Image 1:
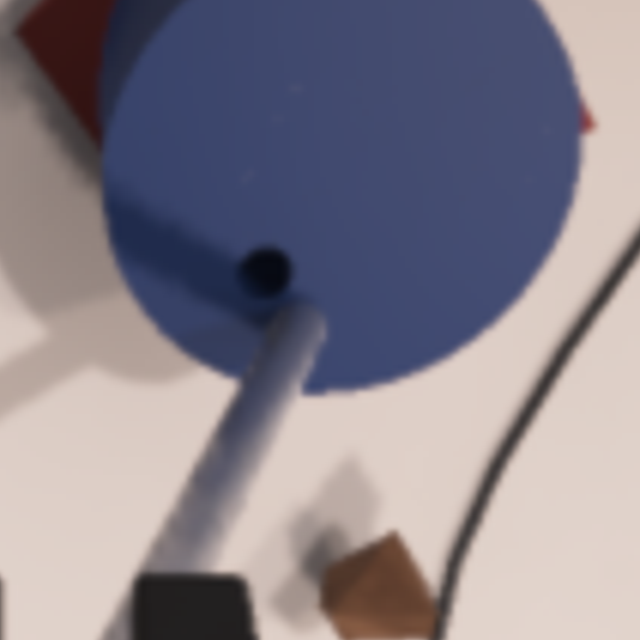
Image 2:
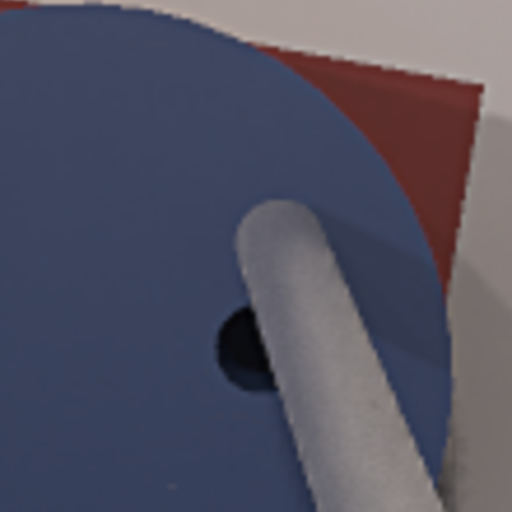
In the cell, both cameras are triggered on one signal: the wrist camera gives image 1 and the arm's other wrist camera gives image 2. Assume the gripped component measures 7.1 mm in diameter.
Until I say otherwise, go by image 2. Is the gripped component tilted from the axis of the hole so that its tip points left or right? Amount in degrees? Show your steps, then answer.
Tip at x=279, y=241
30 mm back along its center line: x=331, y=383
If it were straight, that would be at x=272, y=258
The difference has a component of 58.3 px right
At about 14.77 px/mm, that's 58.3 / 14.77 = 3.9 mm
Its rear end leans asin(3.9 / 30) = 7° that way, so its tip points left
=> 7° left

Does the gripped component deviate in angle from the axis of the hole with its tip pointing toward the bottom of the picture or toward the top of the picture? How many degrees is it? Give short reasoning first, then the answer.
Tip at x=279, y=241
30 mm back along its center line: x=331, y=383
If it were straight, that would be at x=272, y=258
The difference has a component of 126.3 px toward the bottom of the picture
At about 14.71 px/mm, that's 126.3 / 14.71 = 8.6 mm
Its rear end leans asin(8.6 / 30) = 17° that way, so its tip points toward the top of the picture
=> 17° up

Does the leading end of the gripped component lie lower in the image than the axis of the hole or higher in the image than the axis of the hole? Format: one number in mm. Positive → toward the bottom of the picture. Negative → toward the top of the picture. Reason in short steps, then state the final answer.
Tip at x=279, y=241, hole at x=260, y=348
Gap along the axis ≈ 1.3 mm
Pushed straight in, it lands at x=279, y=241
Its miss has a component of 107.5 px toward the top of the picture
Scale that way ≈ 12.37 px/mm
Offset = 107.5 / 12.37 = 8.7 mm
=> -8.7
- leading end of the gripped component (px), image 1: x=299, y=328
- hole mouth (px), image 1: x=264, y=273
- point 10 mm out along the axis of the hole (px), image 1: x=271, y=310
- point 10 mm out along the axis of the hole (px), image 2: x=258, y=359
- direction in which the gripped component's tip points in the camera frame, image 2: [-0.24, -0.21, 0.95]
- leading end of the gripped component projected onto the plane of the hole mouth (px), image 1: x=298, y=323
